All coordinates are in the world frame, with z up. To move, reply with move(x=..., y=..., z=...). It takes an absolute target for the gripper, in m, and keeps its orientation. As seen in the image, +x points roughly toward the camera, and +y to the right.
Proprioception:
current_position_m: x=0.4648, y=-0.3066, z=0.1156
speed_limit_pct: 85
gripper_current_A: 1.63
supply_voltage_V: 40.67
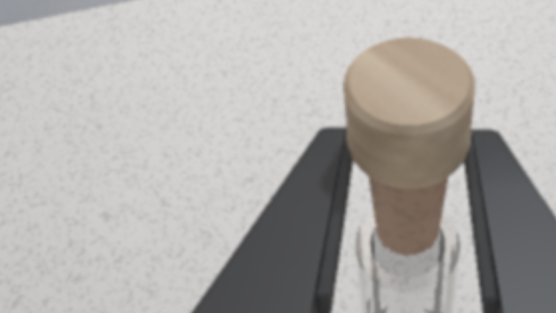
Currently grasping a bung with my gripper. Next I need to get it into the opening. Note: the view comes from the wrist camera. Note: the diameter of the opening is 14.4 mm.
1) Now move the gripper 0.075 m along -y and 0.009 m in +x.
move(x=0.4738, y=-0.3816, z=0.1156)

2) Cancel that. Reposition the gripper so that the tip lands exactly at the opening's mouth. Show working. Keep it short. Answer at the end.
Now at x=0.4648, y=-0.3066, z=0.1156
Move by x=0.0001, y=0.0000, z=-0.0053
x: 0.4648 + 0.0001 = 0.4649
y: -0.3066 + 0.0000 = -0.3066
z: 0.1156 - 0.0053 = 0.1103
Final answer: move(x=0.4649, y=-0.3066, z=0.1103)

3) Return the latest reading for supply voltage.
40.67 V
